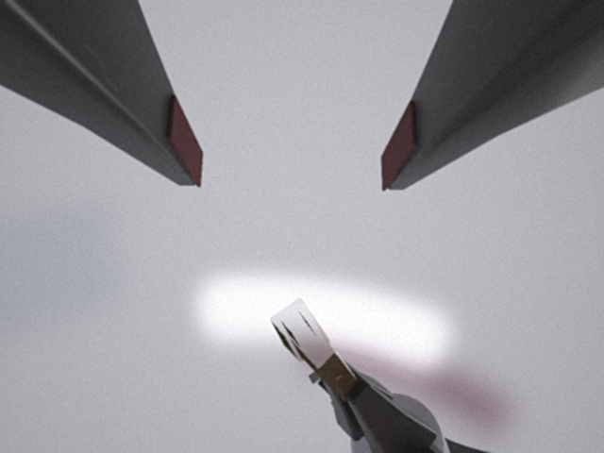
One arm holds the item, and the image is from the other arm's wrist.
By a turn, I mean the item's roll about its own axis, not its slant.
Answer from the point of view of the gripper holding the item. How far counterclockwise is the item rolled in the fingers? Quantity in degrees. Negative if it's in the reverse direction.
14
